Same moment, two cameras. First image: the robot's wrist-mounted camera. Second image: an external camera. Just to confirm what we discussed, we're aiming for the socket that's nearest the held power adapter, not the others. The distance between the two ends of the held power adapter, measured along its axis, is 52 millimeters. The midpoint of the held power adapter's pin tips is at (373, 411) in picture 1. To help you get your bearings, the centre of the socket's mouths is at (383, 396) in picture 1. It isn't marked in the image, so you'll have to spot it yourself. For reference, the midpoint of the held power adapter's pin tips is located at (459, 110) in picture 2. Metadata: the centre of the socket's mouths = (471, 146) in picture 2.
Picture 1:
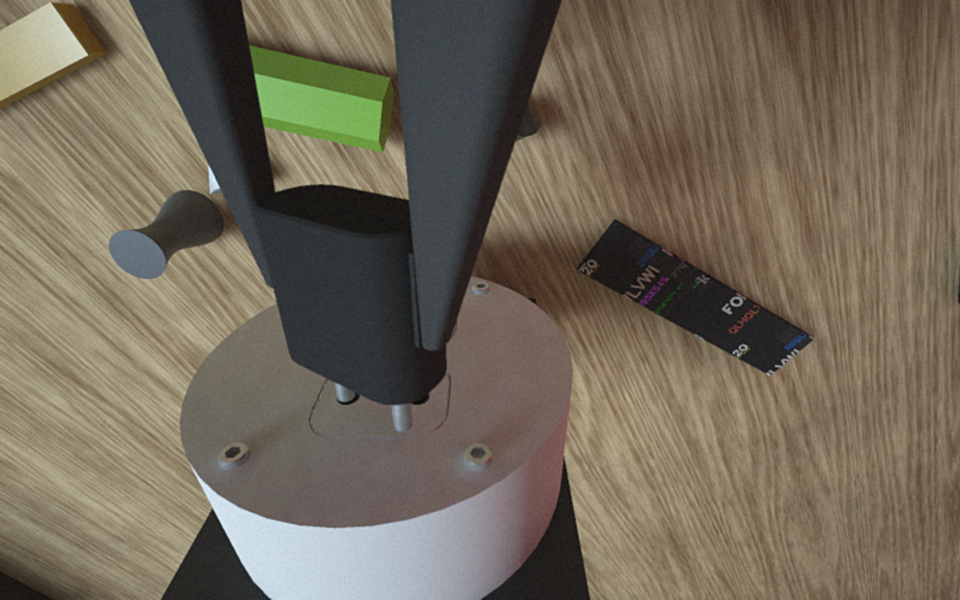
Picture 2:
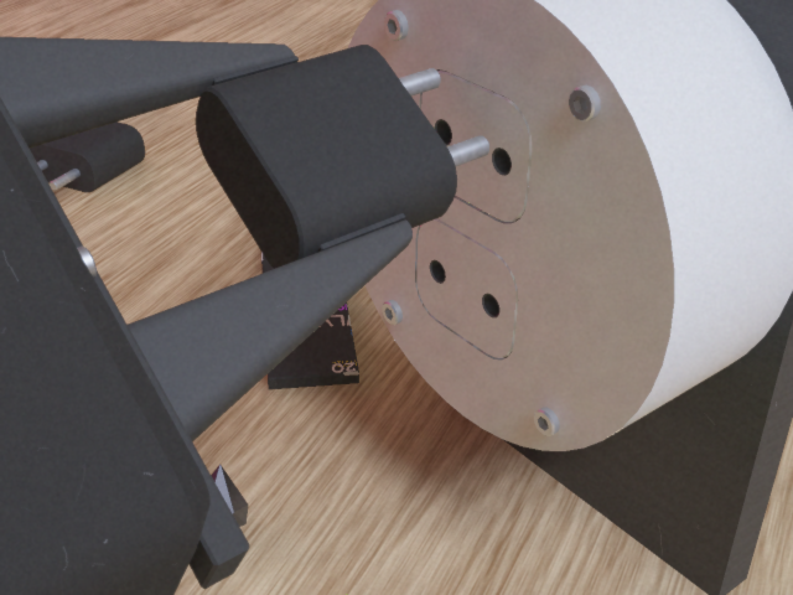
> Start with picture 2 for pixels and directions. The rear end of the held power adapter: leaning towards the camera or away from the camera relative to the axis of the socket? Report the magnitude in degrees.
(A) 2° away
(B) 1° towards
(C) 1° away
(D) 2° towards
A

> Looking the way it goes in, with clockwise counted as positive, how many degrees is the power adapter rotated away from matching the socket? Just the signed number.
+31

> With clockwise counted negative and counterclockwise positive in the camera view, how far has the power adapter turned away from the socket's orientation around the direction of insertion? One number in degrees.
-31°

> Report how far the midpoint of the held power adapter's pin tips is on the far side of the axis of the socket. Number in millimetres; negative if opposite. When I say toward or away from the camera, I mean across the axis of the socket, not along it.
-4.8

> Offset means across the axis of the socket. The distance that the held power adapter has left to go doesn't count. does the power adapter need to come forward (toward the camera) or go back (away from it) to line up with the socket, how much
back, 4.8 mm

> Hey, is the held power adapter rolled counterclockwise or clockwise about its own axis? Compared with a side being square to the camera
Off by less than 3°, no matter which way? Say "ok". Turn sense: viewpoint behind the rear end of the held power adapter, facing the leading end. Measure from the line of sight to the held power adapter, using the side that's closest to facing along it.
Counterclockwise

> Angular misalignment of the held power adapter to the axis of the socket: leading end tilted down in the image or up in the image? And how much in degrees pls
Up, 1°
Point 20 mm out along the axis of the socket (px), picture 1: (372, 336)
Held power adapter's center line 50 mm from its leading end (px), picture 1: (346, 216)
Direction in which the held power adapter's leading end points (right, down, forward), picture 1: [0.00, 0.87, 0.49]
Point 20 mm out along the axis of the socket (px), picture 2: (400, 170)
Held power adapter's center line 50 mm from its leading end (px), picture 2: (255, 179)
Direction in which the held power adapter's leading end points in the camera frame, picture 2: [0.80, -0.35, 0.49]
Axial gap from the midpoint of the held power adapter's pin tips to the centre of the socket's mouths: 4.1 mm
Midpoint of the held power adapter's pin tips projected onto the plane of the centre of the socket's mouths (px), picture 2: (473, 106)
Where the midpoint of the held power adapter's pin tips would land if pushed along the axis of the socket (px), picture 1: (376, 422)

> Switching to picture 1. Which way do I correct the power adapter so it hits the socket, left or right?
right

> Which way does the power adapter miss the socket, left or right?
left

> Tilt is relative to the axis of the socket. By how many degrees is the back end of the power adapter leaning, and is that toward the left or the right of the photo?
2°, toward the right.
